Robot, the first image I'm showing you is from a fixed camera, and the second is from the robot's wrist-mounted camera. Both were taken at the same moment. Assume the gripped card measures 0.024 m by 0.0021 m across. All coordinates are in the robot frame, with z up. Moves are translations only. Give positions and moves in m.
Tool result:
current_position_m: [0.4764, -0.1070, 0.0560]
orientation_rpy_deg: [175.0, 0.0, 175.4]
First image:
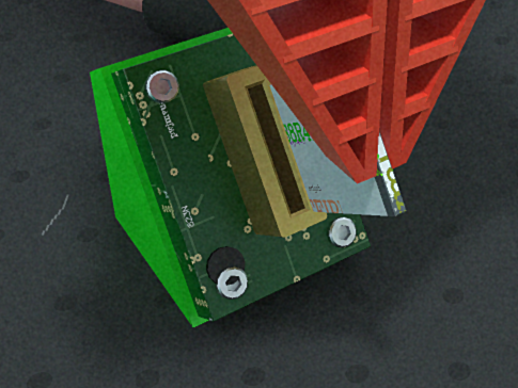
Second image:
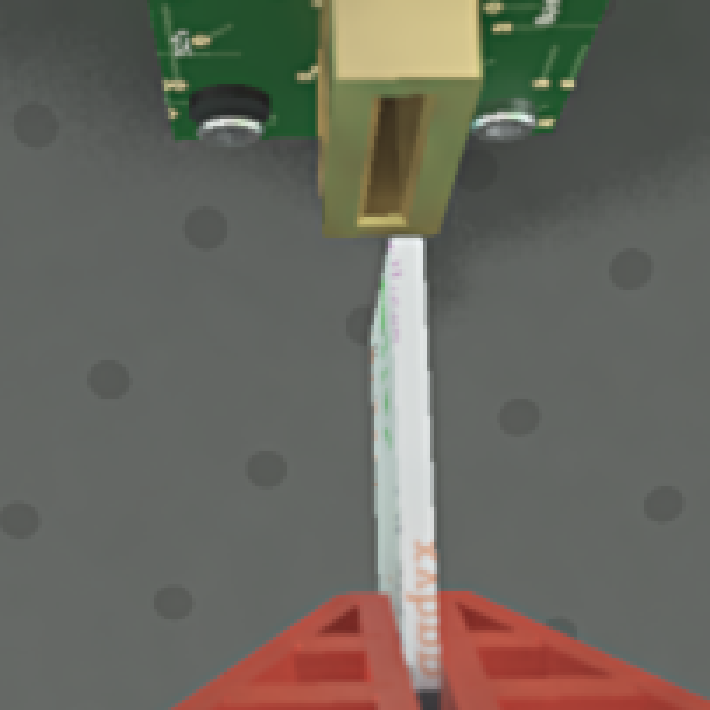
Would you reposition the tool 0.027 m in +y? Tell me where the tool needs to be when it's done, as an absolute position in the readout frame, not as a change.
[0.4764, -0.0800, 0.0560]
